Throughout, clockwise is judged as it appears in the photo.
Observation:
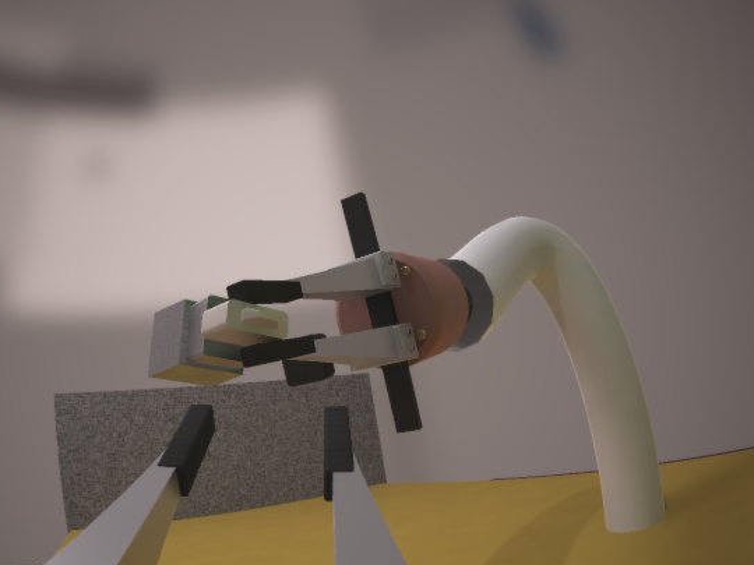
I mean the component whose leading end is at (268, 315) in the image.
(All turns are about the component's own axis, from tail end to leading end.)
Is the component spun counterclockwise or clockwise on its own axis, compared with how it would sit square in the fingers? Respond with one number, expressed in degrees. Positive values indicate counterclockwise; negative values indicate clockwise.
-19
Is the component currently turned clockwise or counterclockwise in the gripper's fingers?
clockwise
